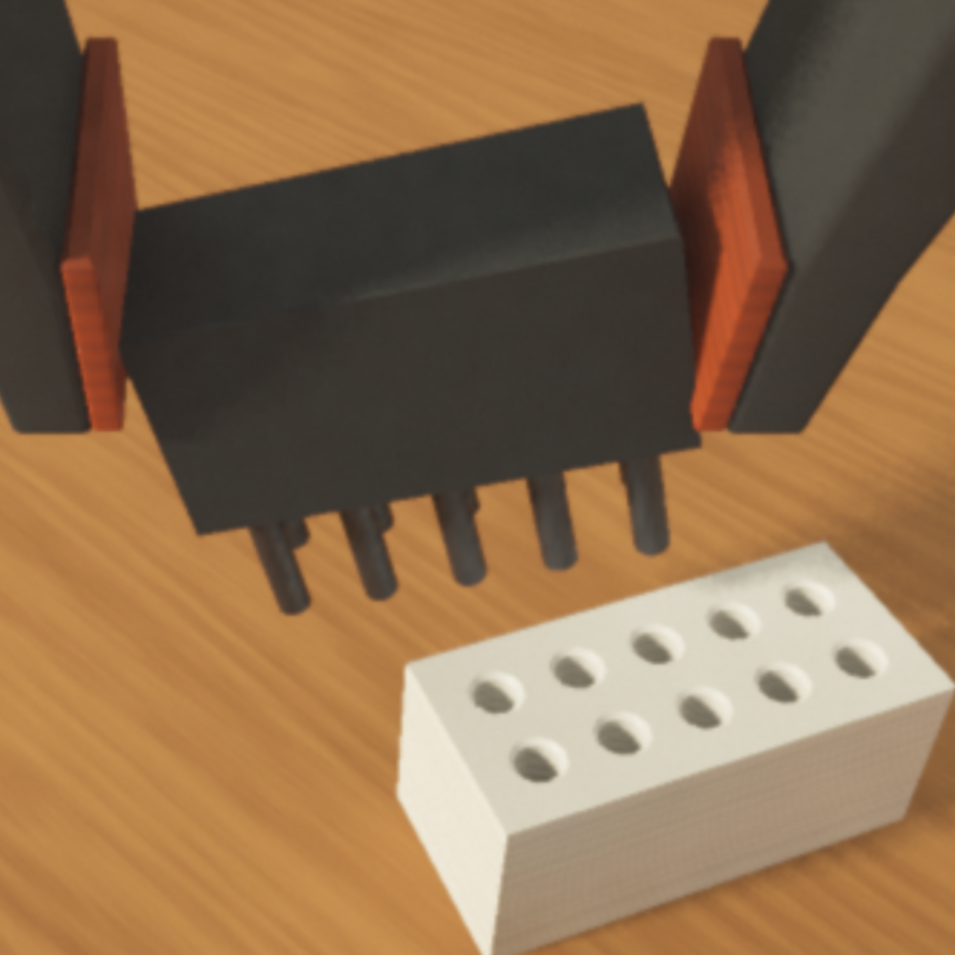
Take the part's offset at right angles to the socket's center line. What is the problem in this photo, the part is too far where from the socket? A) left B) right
A
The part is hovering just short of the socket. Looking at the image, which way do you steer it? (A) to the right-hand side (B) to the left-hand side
A
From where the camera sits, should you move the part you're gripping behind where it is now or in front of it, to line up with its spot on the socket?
In front
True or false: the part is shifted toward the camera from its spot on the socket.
False
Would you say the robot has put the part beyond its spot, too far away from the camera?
Yes
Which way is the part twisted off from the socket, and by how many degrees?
Clockwise, 21°
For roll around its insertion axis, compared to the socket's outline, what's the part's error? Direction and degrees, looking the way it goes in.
Clockwise 21°
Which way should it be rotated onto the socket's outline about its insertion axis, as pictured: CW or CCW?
CCW
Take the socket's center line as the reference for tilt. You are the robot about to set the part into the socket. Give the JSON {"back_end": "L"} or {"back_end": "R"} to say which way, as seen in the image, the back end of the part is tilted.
{"back_end": "L"}
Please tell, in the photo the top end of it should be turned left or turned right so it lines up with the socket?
right
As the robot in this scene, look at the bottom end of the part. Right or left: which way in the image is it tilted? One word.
right
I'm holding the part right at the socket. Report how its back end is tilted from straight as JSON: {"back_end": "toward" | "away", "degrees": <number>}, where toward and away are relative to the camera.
{"back_end": "toward", "degrees": 7}
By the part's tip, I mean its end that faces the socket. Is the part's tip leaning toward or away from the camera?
It's leaning away from the camera.
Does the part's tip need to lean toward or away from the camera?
It needs to lean toward the camera.
